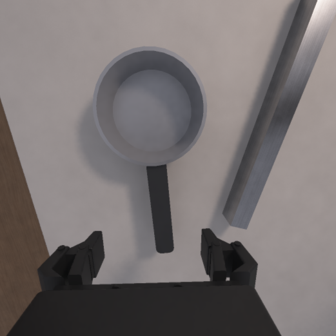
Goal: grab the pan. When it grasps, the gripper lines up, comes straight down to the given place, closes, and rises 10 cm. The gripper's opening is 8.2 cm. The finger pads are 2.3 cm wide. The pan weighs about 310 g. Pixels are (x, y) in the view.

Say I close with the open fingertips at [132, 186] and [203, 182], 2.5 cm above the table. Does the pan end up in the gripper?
Yes
